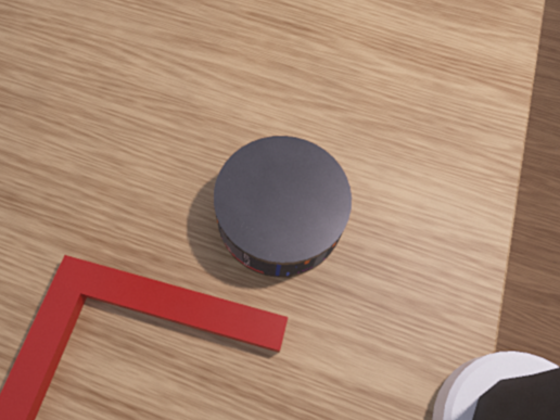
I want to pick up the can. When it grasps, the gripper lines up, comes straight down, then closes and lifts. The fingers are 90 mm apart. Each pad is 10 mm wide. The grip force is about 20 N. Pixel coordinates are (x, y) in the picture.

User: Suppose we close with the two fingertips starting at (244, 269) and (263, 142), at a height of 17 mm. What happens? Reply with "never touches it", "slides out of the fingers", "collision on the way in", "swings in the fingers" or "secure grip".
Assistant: secure grip
